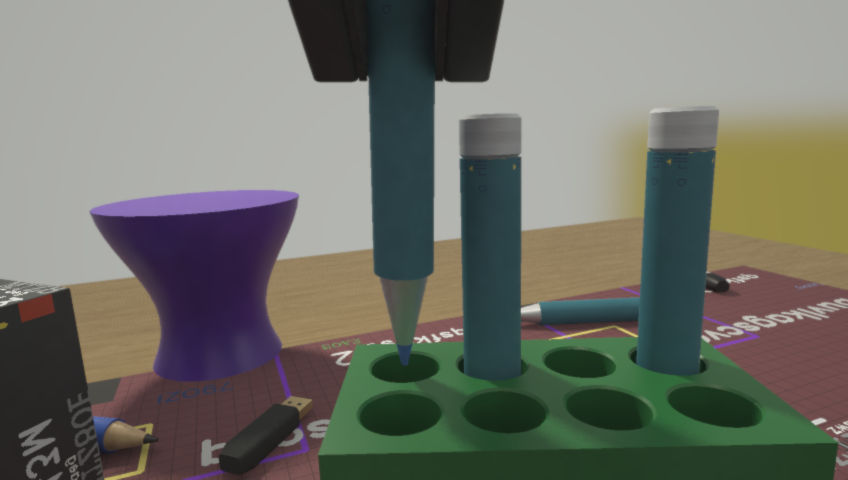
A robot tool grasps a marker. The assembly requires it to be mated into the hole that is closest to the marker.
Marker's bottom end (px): [404, 364]
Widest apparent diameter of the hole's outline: 68 px
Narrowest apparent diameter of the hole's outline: 30 px
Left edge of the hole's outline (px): [371, 367]
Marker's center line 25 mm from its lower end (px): [403, 278]
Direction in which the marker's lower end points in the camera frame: [0.00, 0.96, 0.27]
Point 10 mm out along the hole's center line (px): [403, 331]
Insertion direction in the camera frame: [0.04, 0.98, 0.20]
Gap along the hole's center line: 1.2 mm
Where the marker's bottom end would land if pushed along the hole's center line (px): [404, 368]
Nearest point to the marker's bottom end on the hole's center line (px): [405, 361]
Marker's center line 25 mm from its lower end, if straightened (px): [400, 276]

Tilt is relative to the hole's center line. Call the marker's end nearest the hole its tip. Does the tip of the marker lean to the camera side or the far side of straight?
It leans to the far side, by 4°.
